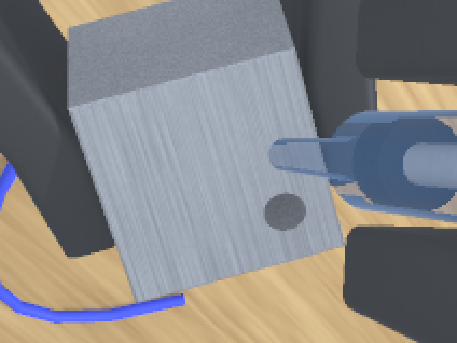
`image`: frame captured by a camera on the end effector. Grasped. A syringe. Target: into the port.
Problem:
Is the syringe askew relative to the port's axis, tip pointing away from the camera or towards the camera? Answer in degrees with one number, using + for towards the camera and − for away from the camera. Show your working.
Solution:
Tip at [283, 154]
30 mm back along its center line: [394, 162]
If it were straight, that would be at [322, 298]
The difference has a component of 91.9 px towards the camera
At about 8.63 px/mm, that's 91.9 / 8.63 = 10.6 mm
Its tail end leans asin(10.6 / 30) = 21° that way, so its tip points away from the camera
Final answer: -21

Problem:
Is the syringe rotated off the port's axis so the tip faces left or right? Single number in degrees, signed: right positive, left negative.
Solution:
-20

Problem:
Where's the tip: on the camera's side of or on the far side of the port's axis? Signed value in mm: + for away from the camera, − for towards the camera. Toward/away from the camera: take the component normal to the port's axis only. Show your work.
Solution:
Tip at [283, 154], port at [284, 212]
Gap along the axis ≈ 4.9 mm
Pushed straight in, it lands at [278, 135]
Its miss has a component of 76.0 px towards the camera
Scale that way ≈ 7.16 px/mm
Offset = 76.0 / 7.16 = 10.6 mm
Final answer: -10.6
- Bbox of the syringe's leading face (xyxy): [268, 138, 298, 170]
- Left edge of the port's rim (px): [264, 217]
